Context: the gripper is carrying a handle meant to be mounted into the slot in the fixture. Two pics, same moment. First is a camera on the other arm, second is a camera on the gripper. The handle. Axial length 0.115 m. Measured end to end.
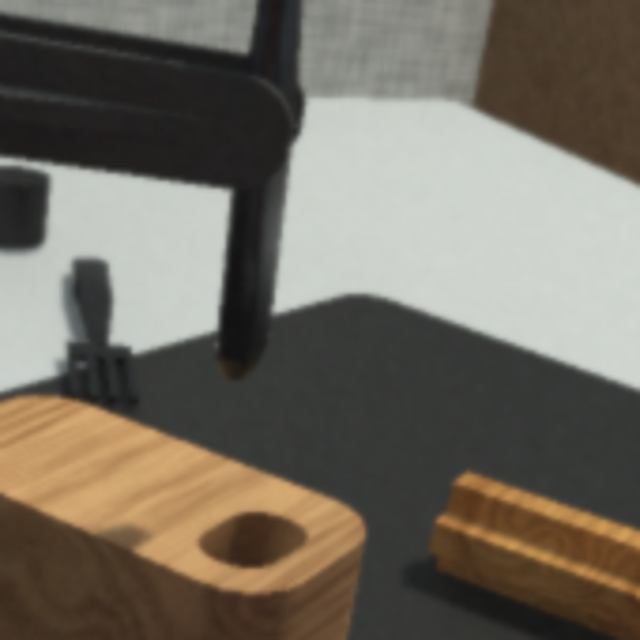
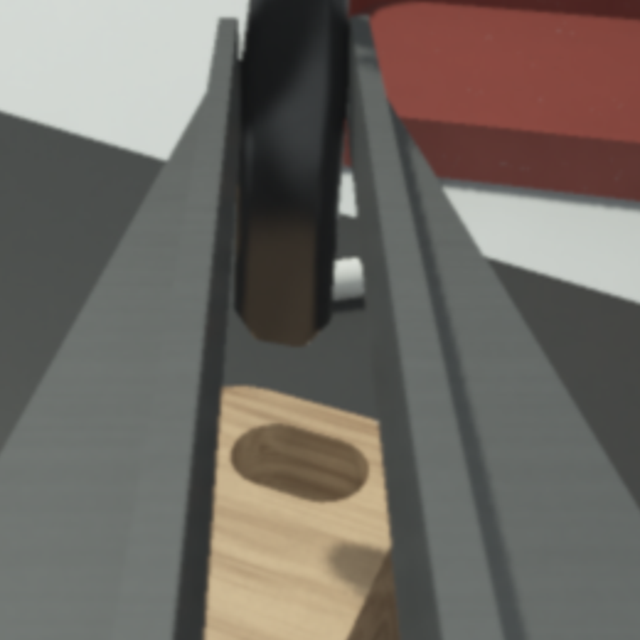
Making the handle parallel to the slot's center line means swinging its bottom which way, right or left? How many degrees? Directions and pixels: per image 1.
left, 1.5°
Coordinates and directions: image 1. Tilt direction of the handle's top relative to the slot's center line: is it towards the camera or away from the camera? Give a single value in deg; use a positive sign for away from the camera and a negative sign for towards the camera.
-3.1
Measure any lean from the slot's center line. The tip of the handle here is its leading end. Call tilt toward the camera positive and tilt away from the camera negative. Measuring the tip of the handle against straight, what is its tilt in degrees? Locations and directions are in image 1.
-3.1°
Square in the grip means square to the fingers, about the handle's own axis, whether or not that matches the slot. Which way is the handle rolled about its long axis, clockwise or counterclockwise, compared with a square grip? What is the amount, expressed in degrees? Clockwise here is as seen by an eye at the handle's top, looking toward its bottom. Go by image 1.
clockwise, 12.5°
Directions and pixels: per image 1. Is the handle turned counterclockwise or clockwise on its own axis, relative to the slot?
counterclockwise
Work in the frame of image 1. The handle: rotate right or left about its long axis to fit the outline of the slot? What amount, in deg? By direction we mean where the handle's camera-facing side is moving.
left, 11.3°
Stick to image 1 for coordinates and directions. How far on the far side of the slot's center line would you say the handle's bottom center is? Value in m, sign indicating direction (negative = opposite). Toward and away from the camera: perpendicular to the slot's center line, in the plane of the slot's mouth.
0.0027
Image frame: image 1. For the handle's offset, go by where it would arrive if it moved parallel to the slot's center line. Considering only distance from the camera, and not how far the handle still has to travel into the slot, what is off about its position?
It is too far from the camera
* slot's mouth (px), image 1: (253, 539)
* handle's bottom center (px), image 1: (239, 370)
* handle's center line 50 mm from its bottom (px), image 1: (276, 30)
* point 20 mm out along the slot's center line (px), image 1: (271, 419)
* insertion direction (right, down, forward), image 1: [-0.09, 0.91, 0.40]
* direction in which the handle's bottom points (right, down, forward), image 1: [-0.06, 0.89, 0.44]
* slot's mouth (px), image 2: (299, 461)
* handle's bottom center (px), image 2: (281, 336)
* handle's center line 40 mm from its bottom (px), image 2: (295, 50)
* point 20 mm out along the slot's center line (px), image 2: (298, 345)
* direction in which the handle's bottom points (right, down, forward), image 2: [-0.04, 0.90, 0.44]
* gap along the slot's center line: 0.0258 m
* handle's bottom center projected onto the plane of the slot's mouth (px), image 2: (283, 491)
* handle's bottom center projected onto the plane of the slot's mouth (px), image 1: (218, 525)
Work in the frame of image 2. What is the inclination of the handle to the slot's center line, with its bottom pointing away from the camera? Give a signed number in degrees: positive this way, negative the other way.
1.2
